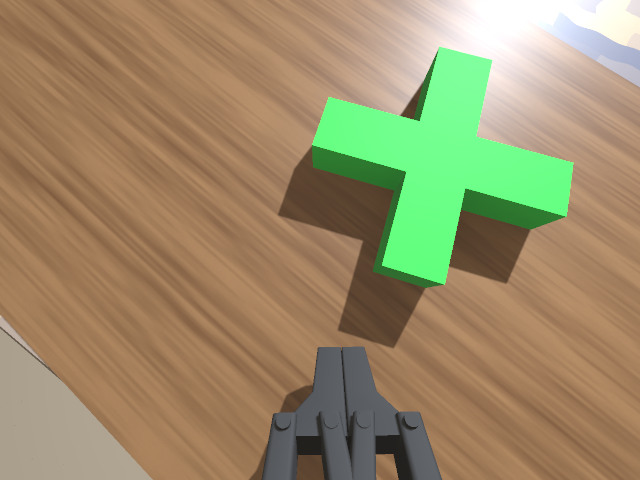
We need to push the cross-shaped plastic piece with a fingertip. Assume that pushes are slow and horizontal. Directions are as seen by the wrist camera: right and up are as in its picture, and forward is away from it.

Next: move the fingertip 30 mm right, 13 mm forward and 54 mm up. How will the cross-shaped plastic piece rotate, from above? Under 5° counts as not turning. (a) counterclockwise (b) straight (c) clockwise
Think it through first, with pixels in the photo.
The push goes from (340, 357) to (404, 227).
In the photo, it goes mostly up.
The center of mass is at (432, 165).
The push's line passes through the center of mass.
Pushing up, through the center of mass, slides it with almost no turn.
Answer: b

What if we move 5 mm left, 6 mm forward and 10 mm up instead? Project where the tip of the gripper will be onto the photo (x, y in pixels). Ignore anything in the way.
(327, 329)
